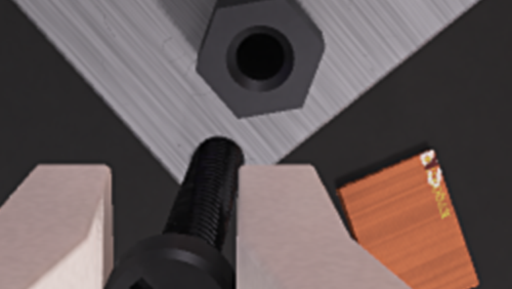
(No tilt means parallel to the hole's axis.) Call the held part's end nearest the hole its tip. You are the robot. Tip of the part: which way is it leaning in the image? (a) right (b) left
a
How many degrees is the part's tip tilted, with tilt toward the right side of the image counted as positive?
4°
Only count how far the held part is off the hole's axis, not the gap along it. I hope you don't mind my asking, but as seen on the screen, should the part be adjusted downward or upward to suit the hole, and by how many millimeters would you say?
Upward, 3.6 mm
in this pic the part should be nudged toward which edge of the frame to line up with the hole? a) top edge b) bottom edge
a
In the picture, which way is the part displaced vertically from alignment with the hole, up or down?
Down
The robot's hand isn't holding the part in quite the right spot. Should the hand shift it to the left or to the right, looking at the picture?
It should shift it to the right.
